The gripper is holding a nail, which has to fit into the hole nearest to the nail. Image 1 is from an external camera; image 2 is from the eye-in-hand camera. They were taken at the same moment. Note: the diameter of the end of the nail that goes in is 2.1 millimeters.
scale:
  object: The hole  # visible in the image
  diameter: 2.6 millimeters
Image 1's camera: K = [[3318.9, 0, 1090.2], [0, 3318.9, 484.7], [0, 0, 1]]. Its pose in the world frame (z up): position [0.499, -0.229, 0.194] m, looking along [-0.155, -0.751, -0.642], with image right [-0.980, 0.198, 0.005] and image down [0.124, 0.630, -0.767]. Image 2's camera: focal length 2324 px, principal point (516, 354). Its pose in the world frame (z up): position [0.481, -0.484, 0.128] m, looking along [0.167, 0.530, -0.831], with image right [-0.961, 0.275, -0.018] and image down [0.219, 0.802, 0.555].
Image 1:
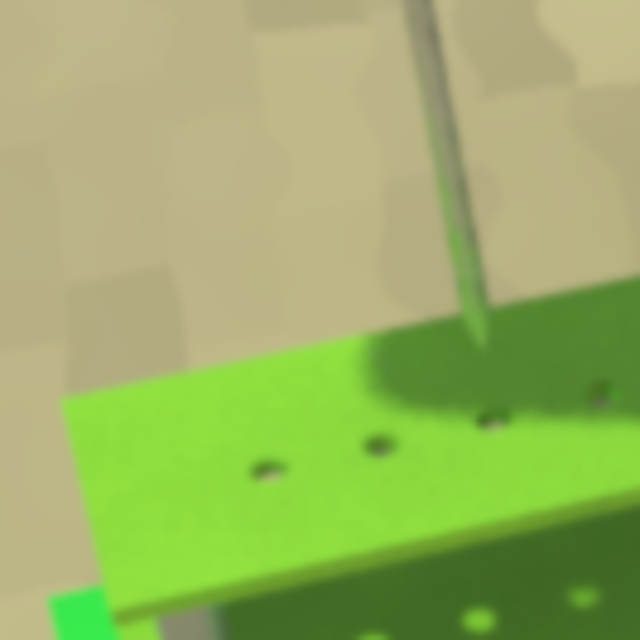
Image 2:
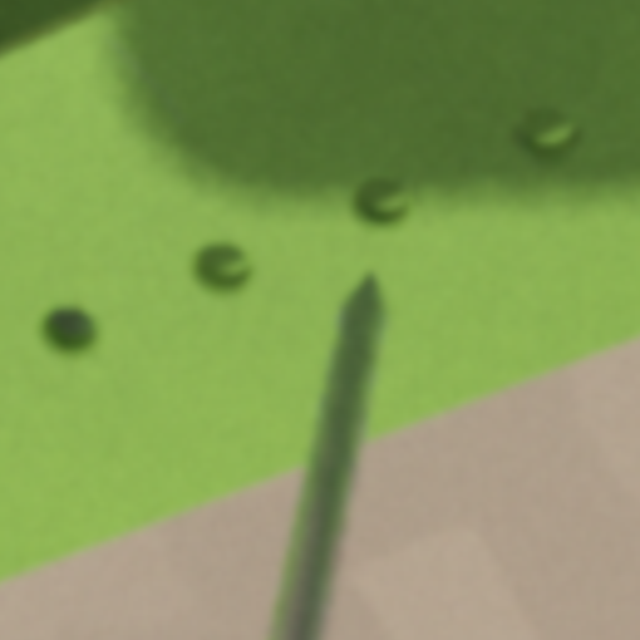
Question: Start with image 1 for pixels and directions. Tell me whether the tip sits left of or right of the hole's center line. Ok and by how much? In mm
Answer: 0.0 mm

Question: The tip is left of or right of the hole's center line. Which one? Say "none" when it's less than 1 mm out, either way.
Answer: none

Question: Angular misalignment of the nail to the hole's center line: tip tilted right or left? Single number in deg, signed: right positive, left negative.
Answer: +2

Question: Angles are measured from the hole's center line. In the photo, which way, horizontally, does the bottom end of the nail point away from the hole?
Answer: Right
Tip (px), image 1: (483, 352)
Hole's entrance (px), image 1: (492, 418)
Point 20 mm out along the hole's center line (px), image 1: (462, 205)
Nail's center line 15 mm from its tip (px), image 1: (452, 189)
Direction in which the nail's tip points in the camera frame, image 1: [0.03, 0.77, 0.64]
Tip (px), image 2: (371, 274)
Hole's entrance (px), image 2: (381, 203)
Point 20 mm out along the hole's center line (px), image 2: (347, 454)
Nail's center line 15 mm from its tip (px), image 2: (330, 474)
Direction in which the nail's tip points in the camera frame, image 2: [0.06, -0.56, 0.83]
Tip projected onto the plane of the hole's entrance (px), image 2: (381, 203)
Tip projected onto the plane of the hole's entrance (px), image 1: (493, 418)
